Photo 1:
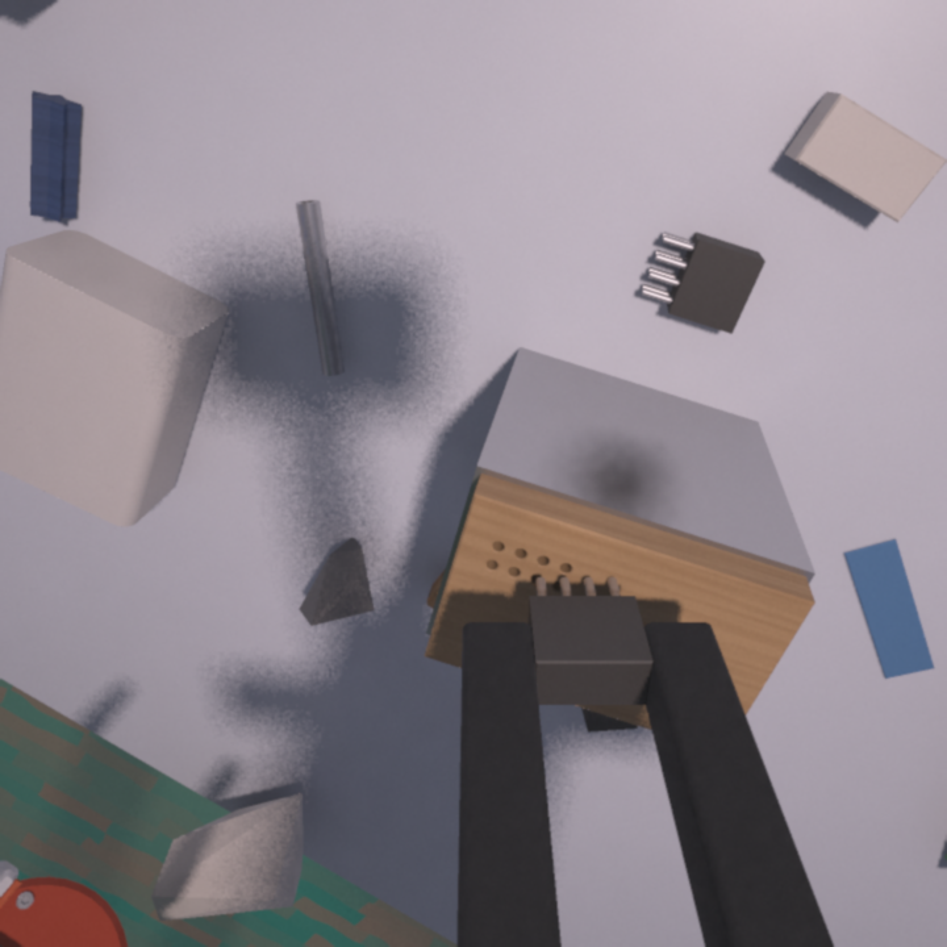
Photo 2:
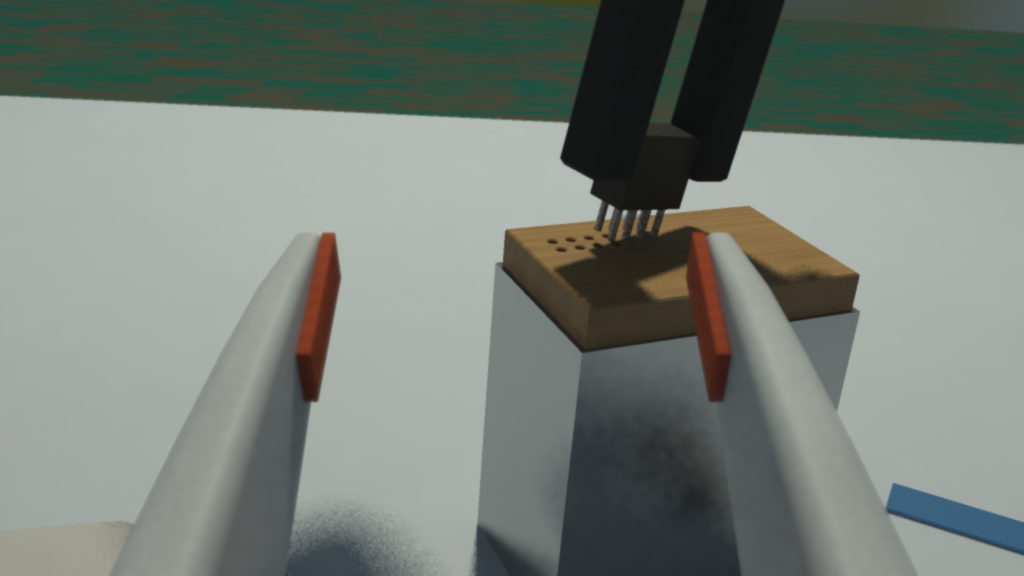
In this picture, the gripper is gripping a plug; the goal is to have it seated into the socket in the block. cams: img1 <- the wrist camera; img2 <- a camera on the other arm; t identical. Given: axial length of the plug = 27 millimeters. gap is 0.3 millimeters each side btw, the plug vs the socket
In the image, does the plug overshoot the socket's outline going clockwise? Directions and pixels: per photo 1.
No.
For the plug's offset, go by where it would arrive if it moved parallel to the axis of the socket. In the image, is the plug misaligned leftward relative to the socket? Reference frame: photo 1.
No
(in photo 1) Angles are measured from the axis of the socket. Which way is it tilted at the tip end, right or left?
left
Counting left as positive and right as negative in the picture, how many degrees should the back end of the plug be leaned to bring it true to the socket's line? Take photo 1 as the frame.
10°
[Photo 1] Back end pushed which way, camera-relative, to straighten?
Toward the camera.
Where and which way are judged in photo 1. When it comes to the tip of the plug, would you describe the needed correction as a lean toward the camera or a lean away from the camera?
Away
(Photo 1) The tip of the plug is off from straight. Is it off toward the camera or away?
toward
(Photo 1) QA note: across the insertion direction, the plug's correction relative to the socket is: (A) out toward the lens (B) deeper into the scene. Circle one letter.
A
